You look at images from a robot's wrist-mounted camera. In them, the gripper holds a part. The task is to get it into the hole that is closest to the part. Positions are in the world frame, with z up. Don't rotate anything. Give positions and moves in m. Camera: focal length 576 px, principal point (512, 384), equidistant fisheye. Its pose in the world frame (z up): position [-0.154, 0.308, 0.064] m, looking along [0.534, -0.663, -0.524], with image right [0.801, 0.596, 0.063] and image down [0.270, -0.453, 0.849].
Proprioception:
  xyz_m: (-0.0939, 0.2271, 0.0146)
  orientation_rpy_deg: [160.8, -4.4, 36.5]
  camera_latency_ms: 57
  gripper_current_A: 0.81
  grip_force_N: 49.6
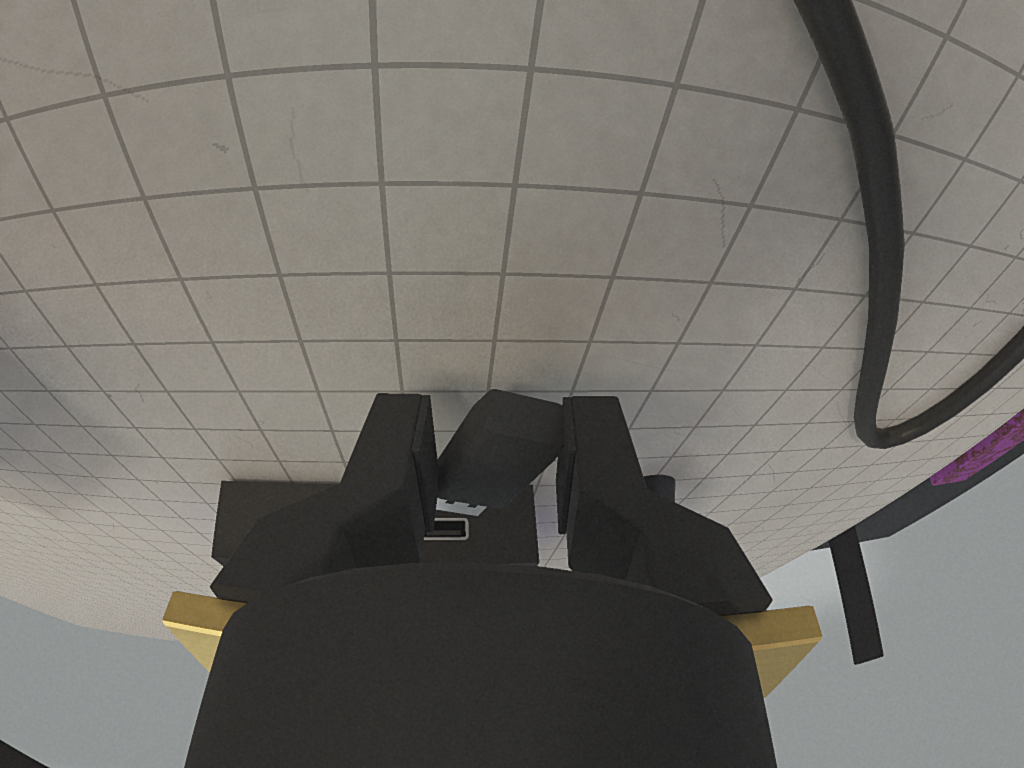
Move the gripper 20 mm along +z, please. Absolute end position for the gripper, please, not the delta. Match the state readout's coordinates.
(-0.0939, 0.2271, 0.0346)
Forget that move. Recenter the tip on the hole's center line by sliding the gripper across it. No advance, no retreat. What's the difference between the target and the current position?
(-0.0019, -0.0011, -0.0025)
